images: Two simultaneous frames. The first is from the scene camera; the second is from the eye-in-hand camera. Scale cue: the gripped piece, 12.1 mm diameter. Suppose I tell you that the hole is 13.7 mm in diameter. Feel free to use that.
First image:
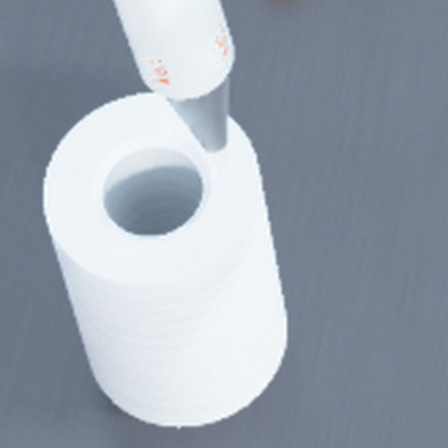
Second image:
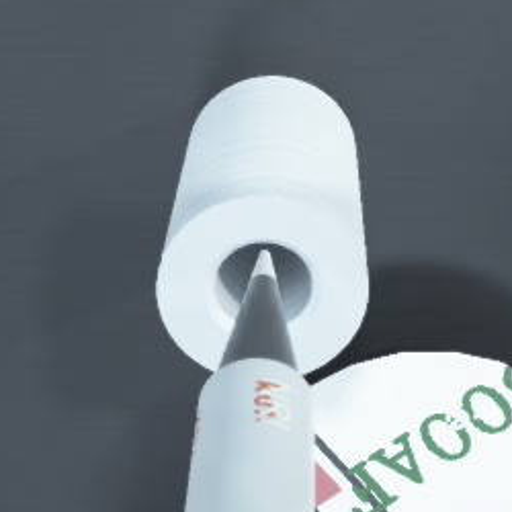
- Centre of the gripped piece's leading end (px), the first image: (223, 166)
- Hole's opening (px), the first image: (151, 187)
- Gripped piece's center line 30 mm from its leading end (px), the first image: (184, 50)
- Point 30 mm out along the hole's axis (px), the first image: (124, 75)
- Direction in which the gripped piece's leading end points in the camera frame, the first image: [0.09, 0.58, 0.81]
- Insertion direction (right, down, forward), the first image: [0.03, 0.57, 0.82]
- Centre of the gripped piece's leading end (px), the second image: (264, 254)
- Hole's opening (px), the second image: (263, 291)
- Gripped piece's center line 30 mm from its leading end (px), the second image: (255, 416)
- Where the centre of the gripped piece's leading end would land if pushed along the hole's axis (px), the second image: (267, 220)
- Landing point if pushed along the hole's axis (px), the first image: (229, 199)
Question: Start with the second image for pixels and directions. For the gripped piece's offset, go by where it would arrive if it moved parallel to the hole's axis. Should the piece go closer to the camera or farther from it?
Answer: Farther
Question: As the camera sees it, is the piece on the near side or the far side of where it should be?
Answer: the near side
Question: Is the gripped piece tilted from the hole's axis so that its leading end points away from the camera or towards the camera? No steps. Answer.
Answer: Towards
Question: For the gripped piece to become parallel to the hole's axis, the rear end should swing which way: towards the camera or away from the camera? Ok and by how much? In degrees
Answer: Towards, 4 degrees
